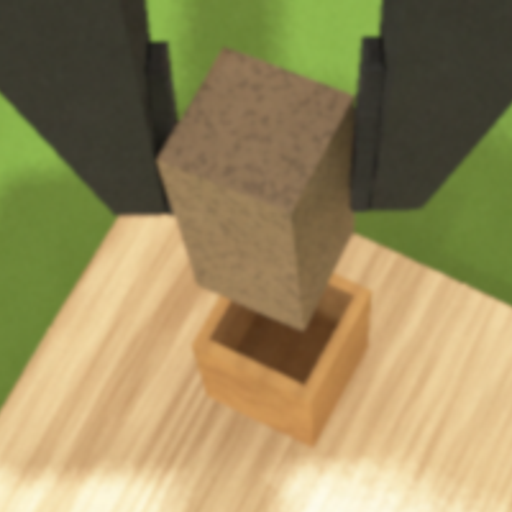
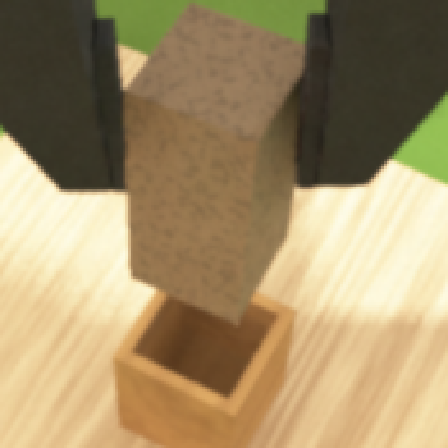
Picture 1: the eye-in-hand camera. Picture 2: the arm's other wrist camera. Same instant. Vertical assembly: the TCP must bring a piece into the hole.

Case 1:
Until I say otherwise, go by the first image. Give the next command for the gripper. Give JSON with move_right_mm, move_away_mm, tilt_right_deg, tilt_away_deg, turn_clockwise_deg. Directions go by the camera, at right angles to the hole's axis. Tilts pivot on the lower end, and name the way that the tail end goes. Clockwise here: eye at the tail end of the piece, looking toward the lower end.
{"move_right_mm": 0.0, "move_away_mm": 0.0, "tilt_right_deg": 1, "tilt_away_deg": 2, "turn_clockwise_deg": 2}

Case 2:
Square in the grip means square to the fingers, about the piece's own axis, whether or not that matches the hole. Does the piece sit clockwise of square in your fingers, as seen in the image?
Yes

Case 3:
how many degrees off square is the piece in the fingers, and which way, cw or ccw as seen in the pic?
27.1° cw

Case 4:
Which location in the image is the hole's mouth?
[282, 317]

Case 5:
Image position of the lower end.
[275, 258]

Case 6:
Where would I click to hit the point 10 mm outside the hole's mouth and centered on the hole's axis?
[278, 286]

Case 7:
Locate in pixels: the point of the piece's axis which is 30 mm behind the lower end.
[257, 136]

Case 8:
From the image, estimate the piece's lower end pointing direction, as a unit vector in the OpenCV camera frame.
[0.05, 0.19, 0.98]

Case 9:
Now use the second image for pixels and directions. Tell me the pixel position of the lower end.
[209, 256]

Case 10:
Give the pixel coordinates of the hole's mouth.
[205, 332]

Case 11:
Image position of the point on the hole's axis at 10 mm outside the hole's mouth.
[207, 293]

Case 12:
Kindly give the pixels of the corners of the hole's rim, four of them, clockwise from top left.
[184, 269], [279, 314], [228, 399], [130, 351]

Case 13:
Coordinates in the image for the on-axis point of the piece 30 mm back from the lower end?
[221, 82]

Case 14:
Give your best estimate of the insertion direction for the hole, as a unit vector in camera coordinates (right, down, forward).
[-0.05, 0.37, 0.93]

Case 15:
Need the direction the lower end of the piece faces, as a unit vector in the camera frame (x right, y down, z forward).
[-0.06, 0.41, 0.91]

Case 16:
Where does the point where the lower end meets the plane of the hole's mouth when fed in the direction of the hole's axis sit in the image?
[205, 332]

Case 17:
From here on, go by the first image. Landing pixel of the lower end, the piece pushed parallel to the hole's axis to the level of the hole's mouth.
[282, 317]

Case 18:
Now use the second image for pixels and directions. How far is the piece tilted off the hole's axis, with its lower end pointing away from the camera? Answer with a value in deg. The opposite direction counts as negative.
-2.0
